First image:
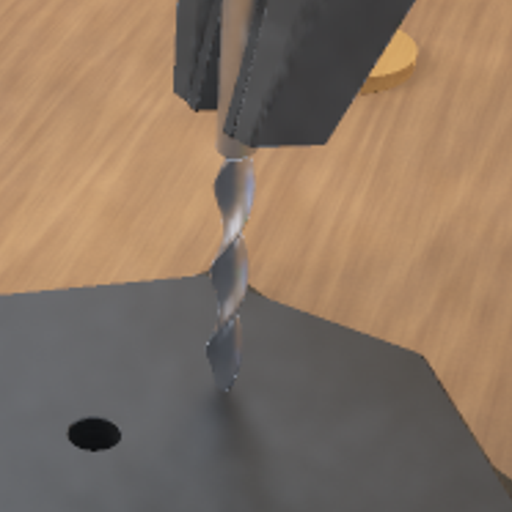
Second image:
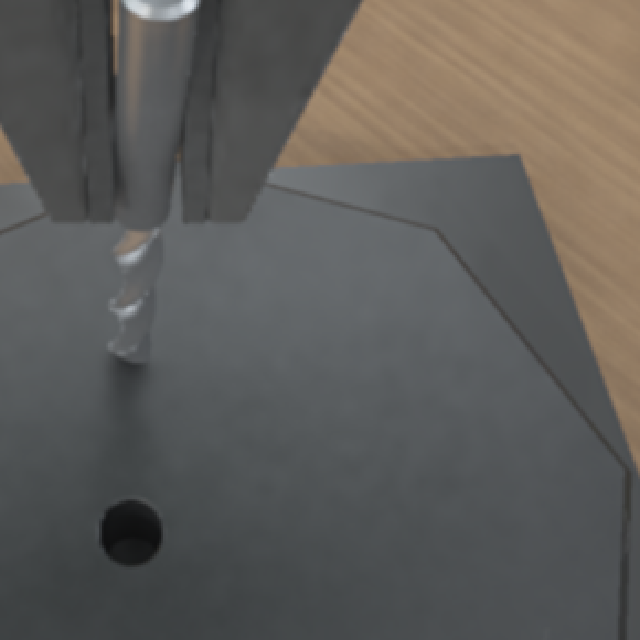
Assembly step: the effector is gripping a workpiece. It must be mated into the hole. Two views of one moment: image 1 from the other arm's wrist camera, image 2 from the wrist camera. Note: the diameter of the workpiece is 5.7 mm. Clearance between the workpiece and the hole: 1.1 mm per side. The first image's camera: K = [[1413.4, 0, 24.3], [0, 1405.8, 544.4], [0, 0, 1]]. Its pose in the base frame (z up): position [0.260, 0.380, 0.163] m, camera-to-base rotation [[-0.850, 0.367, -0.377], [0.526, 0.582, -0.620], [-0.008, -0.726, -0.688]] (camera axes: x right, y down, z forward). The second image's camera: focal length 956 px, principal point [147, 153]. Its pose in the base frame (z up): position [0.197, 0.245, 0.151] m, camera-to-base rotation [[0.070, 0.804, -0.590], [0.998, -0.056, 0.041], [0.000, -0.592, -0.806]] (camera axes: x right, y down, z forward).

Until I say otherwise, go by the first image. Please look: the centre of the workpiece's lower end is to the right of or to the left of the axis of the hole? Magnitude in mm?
19 mm right
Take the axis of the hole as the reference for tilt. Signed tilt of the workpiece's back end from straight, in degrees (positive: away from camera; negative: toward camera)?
-5°
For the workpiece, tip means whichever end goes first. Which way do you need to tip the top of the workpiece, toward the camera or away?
away
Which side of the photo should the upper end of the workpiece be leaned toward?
The right.
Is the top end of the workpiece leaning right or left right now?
Left
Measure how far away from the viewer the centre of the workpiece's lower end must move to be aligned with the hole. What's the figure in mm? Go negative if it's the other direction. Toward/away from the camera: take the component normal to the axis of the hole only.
-13
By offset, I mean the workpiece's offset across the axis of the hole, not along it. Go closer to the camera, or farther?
Closer.
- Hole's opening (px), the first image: [94, 433]
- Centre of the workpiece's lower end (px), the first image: [222, 379]
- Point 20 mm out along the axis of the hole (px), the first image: [98, 322]
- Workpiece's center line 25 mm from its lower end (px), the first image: [230, 246]
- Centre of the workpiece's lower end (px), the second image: [128, 351]
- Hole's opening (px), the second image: [131, 531]
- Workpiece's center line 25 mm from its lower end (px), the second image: [135, 274]
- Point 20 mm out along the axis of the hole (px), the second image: [128, 480]
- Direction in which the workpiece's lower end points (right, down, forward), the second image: [-0.05, 0.52, 0.85]
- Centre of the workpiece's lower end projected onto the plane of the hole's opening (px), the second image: [129, 356]
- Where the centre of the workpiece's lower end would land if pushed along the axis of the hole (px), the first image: [221, 387]
